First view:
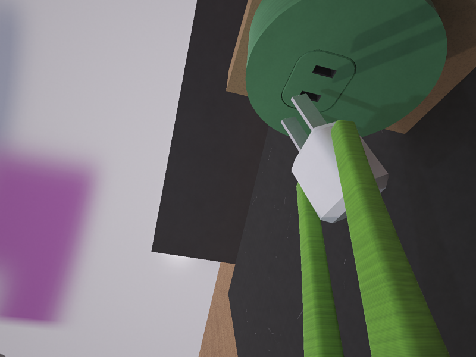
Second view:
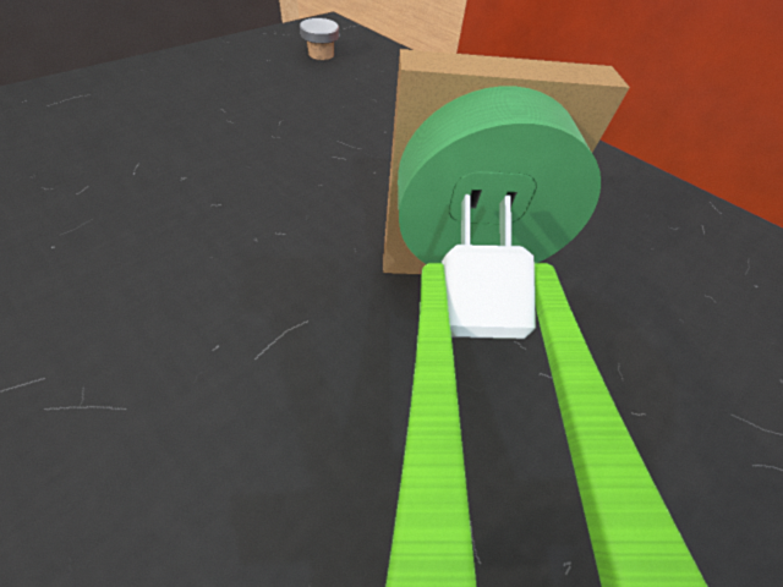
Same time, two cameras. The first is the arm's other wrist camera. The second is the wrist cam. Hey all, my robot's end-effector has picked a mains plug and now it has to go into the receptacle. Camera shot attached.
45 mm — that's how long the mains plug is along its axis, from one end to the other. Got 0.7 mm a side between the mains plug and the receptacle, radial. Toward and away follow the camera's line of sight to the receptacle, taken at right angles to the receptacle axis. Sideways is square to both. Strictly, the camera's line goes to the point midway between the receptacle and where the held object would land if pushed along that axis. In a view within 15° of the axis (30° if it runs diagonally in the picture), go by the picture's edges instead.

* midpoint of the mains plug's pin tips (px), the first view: [292, 107]
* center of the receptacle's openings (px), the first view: [316, 84]
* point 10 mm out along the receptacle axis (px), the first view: [318, 102]
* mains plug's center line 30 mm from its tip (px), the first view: [333, 170]
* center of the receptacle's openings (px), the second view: [491, 200]
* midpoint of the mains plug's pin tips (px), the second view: [485, 198]
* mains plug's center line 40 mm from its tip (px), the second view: [486, 321]
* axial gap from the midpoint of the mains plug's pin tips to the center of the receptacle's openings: 9 mm
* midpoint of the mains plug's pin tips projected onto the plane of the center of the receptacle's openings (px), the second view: [480, 180]
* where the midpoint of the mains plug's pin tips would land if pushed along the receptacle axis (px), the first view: [292, 91]

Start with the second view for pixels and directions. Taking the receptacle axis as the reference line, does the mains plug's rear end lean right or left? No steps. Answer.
left

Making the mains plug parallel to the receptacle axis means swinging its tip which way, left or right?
left

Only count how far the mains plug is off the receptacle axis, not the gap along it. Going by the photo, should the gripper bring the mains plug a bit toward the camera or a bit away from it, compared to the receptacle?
A bit away from the camera, 10 mm.

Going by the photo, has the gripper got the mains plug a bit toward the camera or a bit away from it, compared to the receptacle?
A bit toward the camera, 10 mm.

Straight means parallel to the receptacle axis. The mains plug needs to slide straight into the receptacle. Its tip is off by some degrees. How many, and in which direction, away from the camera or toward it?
26 degrees, toward the camera.

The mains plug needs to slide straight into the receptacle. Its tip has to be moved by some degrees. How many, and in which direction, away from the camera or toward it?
26 degrees, away from the camera.

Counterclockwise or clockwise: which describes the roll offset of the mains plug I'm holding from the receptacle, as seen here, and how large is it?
Counterclockwise, 4°.

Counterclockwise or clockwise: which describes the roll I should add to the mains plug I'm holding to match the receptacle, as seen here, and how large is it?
Clockwise, 4°.
